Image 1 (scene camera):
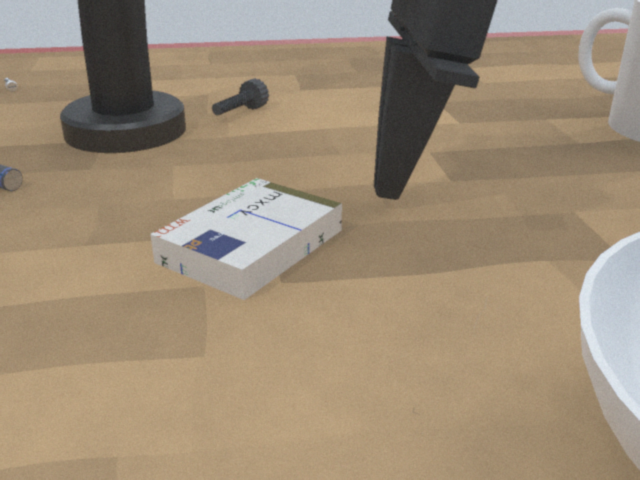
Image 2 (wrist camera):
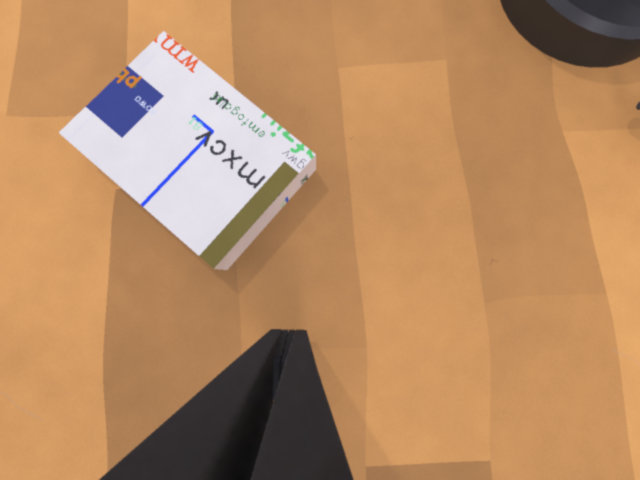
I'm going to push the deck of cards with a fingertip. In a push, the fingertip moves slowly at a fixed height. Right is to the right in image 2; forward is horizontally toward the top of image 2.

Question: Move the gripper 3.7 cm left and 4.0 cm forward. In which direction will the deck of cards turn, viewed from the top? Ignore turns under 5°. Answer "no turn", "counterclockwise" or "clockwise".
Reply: clockwise
